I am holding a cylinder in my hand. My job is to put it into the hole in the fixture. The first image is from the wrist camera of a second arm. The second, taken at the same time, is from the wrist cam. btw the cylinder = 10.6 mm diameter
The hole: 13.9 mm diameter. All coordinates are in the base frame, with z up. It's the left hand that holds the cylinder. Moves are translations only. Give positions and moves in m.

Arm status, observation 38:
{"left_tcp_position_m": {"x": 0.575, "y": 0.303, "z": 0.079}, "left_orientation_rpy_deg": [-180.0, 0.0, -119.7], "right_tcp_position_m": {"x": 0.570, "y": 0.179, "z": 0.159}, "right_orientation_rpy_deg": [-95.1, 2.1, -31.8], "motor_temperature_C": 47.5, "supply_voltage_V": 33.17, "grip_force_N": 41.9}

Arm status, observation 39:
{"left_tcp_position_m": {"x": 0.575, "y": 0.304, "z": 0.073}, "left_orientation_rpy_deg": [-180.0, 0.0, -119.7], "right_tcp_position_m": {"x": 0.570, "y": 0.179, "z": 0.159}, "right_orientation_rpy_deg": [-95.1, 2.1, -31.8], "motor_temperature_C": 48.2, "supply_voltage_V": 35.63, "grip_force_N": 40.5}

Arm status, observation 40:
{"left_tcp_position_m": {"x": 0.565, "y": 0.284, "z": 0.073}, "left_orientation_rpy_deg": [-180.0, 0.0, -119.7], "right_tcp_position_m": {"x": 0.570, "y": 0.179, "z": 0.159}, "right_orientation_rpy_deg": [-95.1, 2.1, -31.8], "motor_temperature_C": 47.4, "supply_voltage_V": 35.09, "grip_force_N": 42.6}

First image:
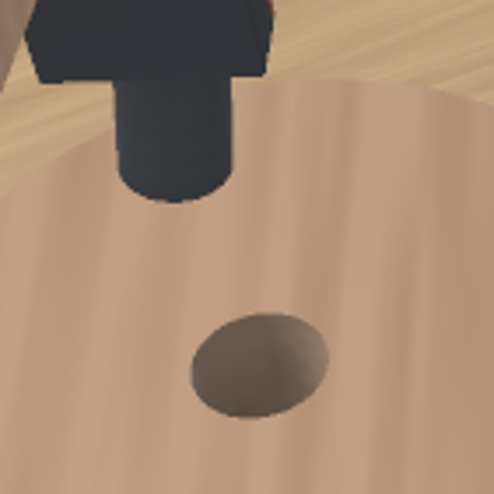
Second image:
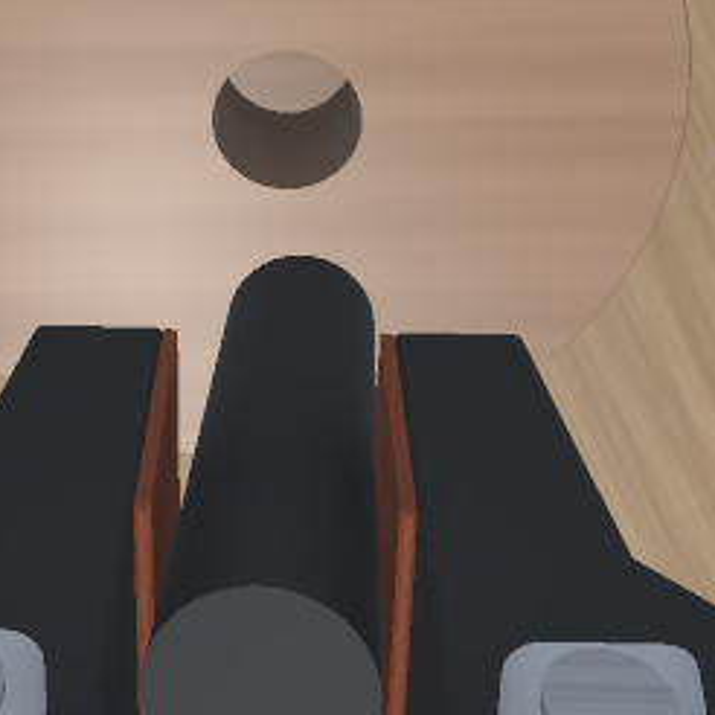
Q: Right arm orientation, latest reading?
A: [-95.1, 2.1, -31.8]
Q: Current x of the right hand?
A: 0.570 m
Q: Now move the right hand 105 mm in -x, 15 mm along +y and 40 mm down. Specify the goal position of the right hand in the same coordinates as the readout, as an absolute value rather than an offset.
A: {"x": 0.465, "y": 0.194, "z": 0.119}
